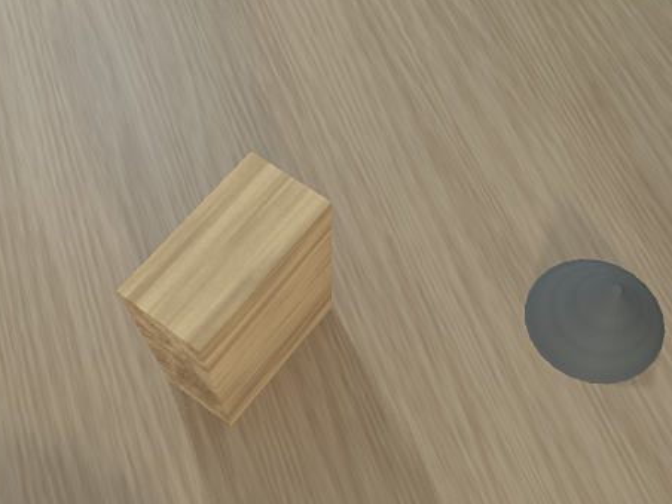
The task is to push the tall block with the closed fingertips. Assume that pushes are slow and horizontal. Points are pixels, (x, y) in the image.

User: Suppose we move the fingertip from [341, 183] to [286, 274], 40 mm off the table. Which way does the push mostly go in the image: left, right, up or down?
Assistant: down

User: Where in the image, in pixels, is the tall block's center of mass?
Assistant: [240, 300]

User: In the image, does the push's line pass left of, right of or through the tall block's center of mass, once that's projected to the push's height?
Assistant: Right of it

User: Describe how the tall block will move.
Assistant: It slides, and turns clockwise by about 10° (seen from above).
